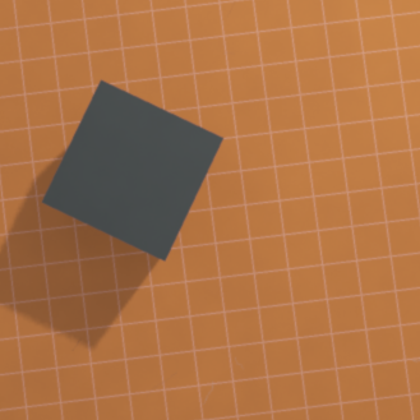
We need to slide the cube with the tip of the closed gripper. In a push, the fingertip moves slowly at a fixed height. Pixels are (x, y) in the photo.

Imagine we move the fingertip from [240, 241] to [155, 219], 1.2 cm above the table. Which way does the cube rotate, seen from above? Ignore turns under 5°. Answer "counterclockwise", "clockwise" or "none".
clockwise
